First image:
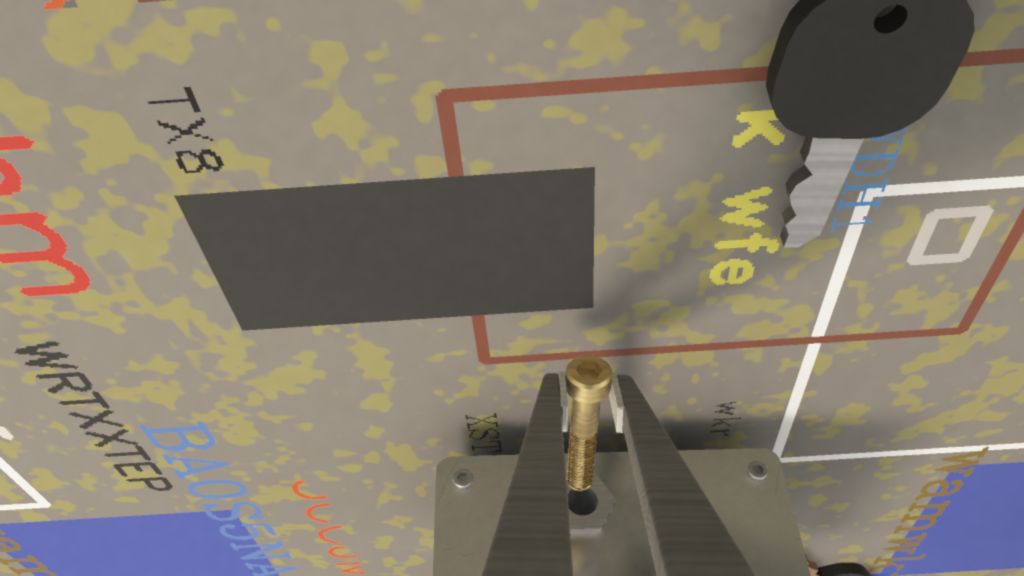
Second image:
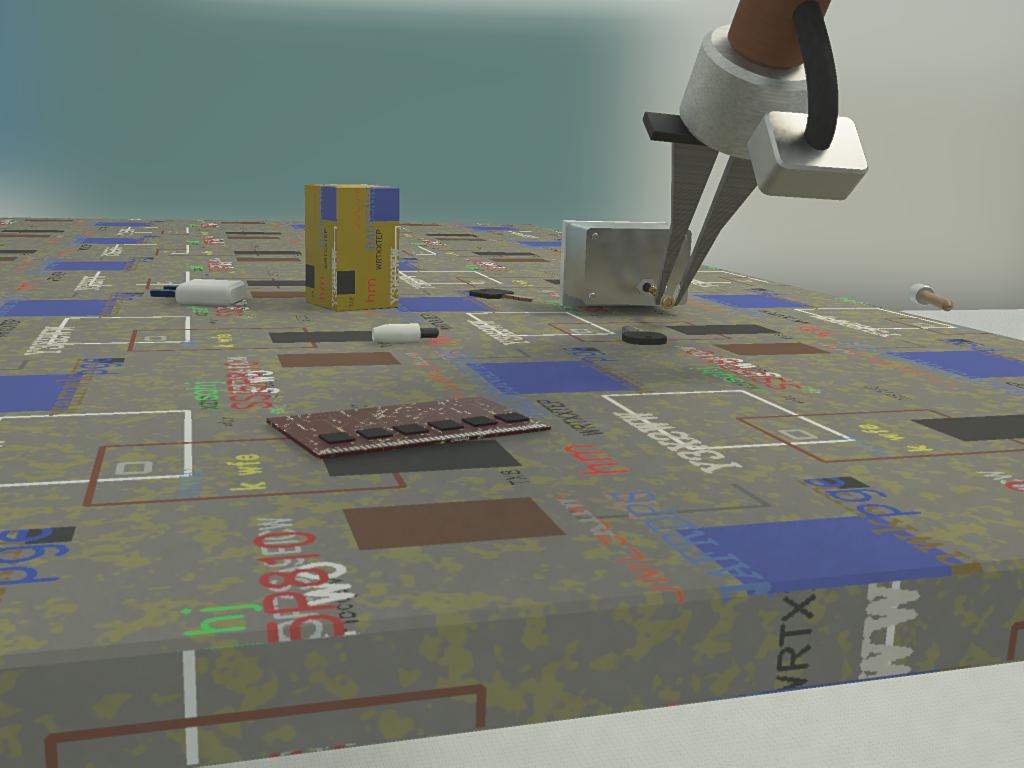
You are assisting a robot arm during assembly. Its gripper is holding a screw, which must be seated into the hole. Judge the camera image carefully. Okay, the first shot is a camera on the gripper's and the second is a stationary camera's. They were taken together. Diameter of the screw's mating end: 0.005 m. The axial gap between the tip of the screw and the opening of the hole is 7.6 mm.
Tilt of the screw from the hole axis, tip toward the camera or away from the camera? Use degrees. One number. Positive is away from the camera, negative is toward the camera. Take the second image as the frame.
-3

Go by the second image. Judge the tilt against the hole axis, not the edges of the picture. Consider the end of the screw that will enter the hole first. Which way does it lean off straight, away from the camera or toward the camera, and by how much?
Toward the camera, 3°

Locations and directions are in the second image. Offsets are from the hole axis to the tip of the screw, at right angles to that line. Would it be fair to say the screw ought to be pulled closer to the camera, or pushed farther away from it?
pulled

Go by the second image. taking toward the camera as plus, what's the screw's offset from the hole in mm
-1 mm

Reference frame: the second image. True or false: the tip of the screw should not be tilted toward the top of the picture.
True

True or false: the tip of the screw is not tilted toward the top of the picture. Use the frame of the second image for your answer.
False

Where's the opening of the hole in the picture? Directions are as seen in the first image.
[582, 500]

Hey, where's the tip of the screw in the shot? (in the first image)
[579, 480]

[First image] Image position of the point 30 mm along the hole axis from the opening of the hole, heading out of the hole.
[594, 419]

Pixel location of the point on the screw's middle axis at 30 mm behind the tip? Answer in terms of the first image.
[589, 371]

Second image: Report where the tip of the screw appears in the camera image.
[652, 289]

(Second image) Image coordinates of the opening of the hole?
[647, 287]

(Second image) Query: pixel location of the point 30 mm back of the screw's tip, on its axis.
[668, 303]

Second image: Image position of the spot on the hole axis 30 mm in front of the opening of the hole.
[663, 293]

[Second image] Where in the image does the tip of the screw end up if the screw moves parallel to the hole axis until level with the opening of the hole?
[648, 288]

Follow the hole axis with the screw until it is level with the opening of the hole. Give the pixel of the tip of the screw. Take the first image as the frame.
[576, 499]

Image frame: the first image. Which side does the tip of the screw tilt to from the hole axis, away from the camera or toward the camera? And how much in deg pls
Toward, 8°

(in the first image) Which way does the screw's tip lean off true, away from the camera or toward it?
Toward
